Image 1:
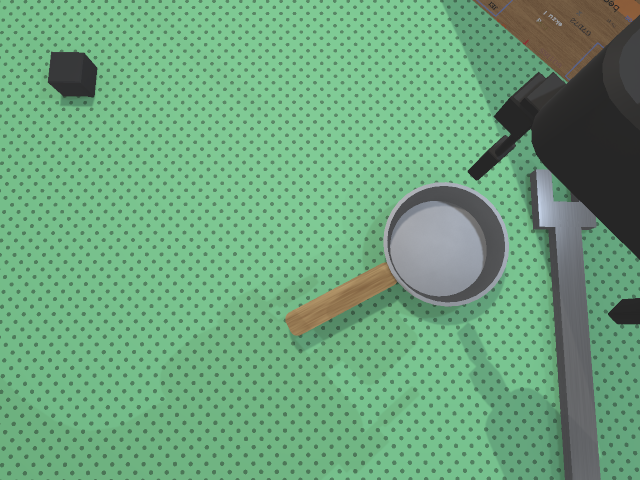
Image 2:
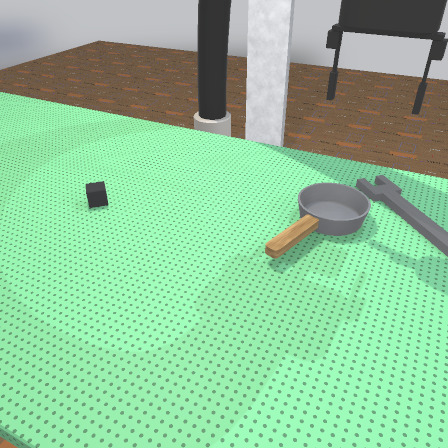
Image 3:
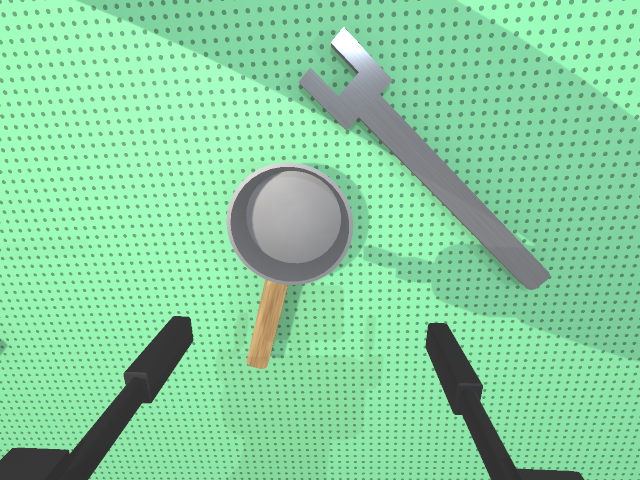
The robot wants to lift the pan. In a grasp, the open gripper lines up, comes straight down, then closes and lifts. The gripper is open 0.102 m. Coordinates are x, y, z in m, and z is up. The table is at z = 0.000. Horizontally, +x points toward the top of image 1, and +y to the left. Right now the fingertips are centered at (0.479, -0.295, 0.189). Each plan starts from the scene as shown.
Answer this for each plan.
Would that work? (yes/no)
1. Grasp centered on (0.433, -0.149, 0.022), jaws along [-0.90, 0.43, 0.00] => no
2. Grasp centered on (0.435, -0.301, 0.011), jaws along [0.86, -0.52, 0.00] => no
